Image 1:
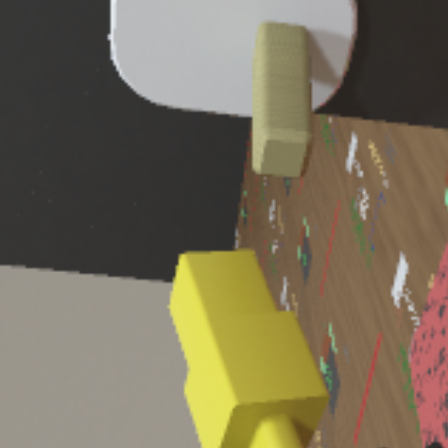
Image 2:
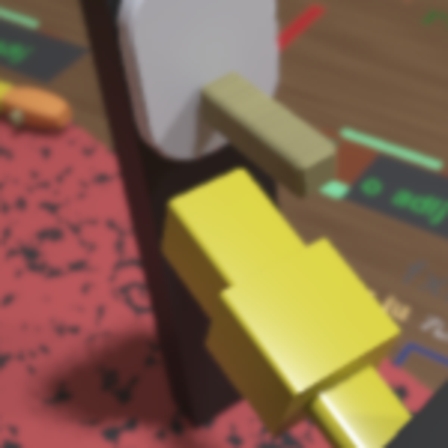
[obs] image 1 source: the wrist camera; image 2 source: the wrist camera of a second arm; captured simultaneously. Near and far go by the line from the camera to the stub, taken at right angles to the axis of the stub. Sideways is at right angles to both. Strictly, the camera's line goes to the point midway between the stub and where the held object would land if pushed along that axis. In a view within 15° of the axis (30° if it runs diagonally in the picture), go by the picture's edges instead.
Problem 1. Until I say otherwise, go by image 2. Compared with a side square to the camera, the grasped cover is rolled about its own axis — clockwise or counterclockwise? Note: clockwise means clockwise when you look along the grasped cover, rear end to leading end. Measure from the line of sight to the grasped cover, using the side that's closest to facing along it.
Clockwise
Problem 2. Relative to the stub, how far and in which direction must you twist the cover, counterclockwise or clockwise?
Twist it 4.4° counterclockwise.
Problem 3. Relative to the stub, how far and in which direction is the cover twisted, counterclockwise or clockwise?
It's twisted 4.4° clockwise.
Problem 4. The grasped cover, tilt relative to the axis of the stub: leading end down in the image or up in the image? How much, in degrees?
Up, 10.0°
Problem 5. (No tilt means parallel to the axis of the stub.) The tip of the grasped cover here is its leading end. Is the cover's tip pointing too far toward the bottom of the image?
No
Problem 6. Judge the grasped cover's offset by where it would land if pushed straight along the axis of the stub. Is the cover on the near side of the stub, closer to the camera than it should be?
Yes
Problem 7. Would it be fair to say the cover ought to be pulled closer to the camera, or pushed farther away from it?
pushed
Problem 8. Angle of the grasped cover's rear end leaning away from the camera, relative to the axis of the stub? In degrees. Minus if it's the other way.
14.2
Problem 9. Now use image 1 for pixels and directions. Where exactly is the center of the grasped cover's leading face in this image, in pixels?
[210, 279]
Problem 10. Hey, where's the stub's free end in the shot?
[282, 158]
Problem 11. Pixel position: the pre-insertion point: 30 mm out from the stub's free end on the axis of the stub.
[286, 301]
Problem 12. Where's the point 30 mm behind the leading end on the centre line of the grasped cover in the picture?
[262, 418]
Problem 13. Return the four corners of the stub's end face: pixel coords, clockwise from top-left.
[265, 138], [307, 143], [299, 177], [259, 173]
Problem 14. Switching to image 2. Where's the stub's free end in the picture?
[320, 175]
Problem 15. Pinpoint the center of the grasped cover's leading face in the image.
[201, 210]
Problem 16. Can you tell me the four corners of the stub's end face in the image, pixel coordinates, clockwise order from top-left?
[304, 168], [334, 152], [335, 181], [306, 197]
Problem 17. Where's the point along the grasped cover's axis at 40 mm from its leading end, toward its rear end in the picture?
[364, 423]
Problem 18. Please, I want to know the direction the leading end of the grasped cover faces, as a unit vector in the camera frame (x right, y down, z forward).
[-0.56, -0.74, 0.36]
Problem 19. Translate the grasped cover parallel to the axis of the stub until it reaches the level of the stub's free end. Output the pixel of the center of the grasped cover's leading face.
[193, 203]
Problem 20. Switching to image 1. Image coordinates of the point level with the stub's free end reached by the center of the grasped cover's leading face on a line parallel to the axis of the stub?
[211, 270]
